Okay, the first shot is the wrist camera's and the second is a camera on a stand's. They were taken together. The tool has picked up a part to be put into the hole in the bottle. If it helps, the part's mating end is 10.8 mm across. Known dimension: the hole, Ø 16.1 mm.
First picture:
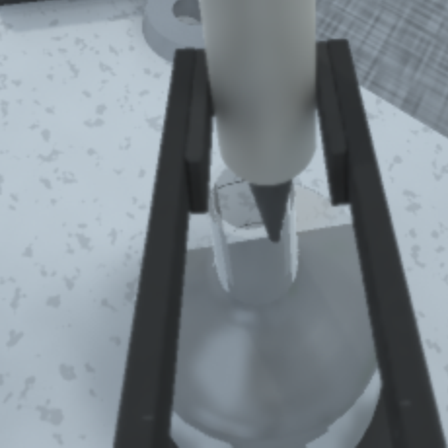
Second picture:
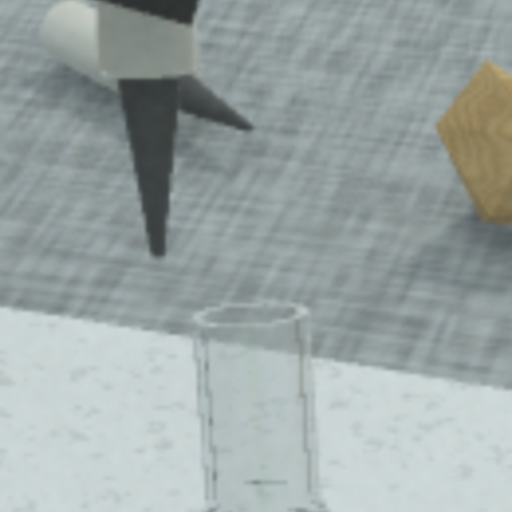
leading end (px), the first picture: [274, 237]
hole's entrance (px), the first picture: [249, 193]
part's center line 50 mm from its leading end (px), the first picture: [262, 67]
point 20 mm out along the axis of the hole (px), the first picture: [244, 140]
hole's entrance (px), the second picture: [250, 314]
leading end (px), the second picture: [157, 256]
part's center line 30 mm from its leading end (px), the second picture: [149, 74]
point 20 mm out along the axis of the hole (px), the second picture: [241, 195]
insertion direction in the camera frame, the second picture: [0.07, 0.99, 0.08]
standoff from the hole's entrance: 12.5 mm
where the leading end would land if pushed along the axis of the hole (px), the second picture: [163, 332]
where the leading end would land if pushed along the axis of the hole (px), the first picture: [276, 268]

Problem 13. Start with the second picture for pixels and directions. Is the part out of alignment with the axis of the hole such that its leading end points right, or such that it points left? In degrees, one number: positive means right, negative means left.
-1

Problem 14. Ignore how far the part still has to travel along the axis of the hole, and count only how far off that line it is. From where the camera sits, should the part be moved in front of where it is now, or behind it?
behind

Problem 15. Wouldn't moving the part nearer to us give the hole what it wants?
No
